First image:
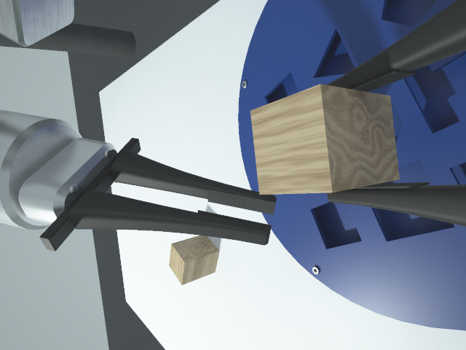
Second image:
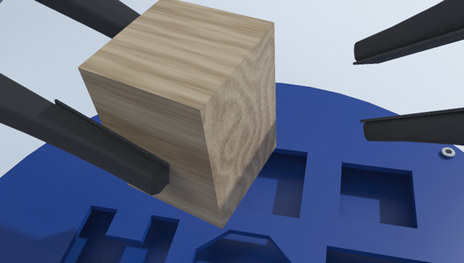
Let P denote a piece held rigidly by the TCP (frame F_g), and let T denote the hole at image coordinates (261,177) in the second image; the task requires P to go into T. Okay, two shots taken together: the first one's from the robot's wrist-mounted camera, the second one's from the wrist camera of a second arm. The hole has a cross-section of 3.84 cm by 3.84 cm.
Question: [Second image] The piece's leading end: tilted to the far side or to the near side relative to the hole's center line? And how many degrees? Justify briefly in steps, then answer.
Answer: If it were straight, the piece would be seen about 42° from end-on
It's seen about 40° from end-on
Its rear end leans 42 - 40 = 2° to the near side, so its leading end points to the far side
=> 2° to the far side
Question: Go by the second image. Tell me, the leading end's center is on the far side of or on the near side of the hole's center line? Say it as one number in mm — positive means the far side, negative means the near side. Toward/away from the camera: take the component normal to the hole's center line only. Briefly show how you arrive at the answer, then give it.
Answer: The second image: leading end at (203, 165), hole at (261, 177)
The first image: leading end at (356, 144), hole at (402, 203)
Let g be the gap along the axis, d the offset away from the second image's camera, and s the offset to the right in the second image
s ≈ -22.1 mm
In the second image it looks 3.9 mm out along the axis: 0.64 g + 0.76 d + 0.07 s = 3.9
In the first image it looks -33.1 mm across the axis (down is positive): 0.99 d + 0.17 s = -33.1
Solving: g = 43.7 mm, d = -29.6 mm
=> -29.6
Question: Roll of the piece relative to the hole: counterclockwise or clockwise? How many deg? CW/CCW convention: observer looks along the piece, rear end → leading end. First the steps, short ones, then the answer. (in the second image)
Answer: Across its leading end, its midline runs from (160, 147) to (251, 184)
Matched to the hole, that would run from (153, 159) to (257, 171)
So it's rolled about 18° clockwise
=> 18° clockwise
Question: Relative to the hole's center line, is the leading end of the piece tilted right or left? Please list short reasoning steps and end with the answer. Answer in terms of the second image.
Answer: Leading end at (203, 165)
30 mm back along its center line: (190, 99)
If it were straight, that would be at (194, 96)
The difference has a component of 4.1 px left
At about 3.47 px/mm, that's 4.1 / 3.47 = 1.2 mm
Its rear end leans asin(1.2 / 30) = 2° that way, so its leading end points right
=> Right
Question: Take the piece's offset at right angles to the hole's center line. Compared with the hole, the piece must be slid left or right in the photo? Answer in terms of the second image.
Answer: Right
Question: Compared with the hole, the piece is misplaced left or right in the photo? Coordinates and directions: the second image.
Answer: Left
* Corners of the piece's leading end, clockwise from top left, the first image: (320, 115), (390, 95), (399, 179), (327, 183)
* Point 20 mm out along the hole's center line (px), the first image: (385, 210)
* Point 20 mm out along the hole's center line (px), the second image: (261, 146)
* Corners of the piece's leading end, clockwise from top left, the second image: (188, 114), (276, 145), (222, 229), (128, 185)
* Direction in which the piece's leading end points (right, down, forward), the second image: [0.09, 0.68, 0.72]
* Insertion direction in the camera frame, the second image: [0.05, 0.71, 0.70]
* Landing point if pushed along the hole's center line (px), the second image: (213, 236)
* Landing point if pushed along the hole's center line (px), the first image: (398, 138)
